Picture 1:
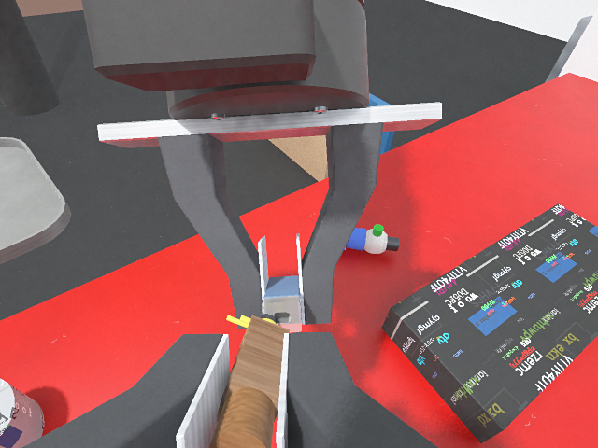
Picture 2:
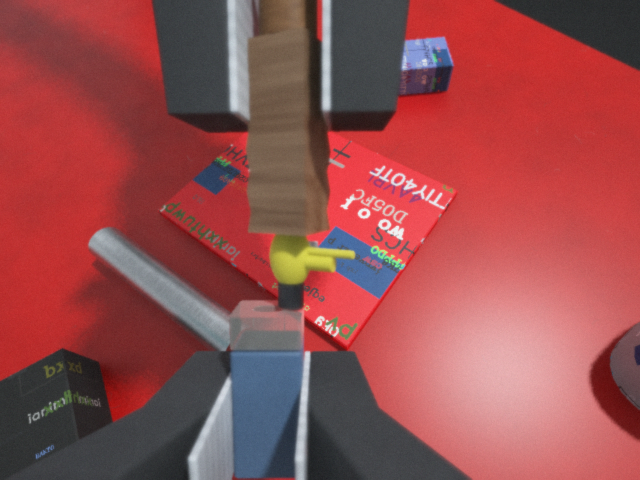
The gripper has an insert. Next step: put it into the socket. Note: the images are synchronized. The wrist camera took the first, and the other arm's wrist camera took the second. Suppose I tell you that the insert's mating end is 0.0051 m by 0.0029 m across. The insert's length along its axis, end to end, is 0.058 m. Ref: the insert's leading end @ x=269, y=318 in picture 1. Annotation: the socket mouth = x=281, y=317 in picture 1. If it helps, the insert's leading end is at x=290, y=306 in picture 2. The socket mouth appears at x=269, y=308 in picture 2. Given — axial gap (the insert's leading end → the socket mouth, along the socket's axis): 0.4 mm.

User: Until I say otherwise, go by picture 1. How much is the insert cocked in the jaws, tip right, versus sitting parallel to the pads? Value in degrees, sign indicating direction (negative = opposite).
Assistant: +0.2

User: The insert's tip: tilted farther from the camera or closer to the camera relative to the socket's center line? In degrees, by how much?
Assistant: farther, 1.2°

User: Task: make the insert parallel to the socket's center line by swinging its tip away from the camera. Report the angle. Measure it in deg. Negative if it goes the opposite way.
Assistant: -1.2

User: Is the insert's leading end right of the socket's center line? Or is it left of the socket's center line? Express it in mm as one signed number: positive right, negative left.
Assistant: -4.0

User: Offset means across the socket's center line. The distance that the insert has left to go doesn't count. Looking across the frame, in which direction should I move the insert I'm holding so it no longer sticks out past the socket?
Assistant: To the right.

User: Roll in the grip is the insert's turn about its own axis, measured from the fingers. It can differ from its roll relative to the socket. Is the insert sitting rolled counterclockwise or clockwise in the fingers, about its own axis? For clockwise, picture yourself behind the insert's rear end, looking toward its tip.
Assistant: clockwise

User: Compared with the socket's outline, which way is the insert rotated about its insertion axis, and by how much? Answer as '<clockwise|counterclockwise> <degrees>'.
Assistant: clockwise 25.9

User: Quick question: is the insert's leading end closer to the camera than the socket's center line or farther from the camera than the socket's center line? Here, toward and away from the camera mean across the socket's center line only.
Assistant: farther
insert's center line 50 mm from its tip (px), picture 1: x=246, y=425
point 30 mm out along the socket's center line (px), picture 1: x=276, y=368
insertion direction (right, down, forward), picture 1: [-0.01, -0.13, 0.99]
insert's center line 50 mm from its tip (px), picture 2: x=288, y=17
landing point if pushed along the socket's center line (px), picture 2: x=291, y=308
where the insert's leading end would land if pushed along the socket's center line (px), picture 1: x=269, y=318

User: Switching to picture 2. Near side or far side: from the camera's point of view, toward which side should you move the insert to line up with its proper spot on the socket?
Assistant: Far side
